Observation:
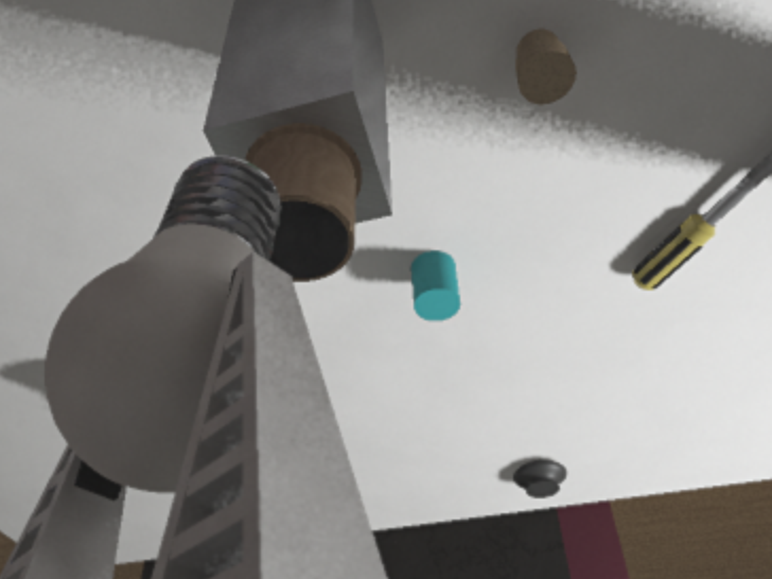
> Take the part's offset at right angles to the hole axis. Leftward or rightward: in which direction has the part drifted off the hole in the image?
Leftward
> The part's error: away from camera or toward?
Toward the camera.
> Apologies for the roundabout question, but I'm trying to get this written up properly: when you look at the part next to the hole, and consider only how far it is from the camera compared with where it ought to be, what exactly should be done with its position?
Move it farther from the camera
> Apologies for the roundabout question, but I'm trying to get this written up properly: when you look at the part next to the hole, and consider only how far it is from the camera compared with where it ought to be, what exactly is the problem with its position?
It's too close to the camera
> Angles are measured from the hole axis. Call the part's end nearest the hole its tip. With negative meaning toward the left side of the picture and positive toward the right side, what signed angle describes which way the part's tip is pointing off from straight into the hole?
+5°
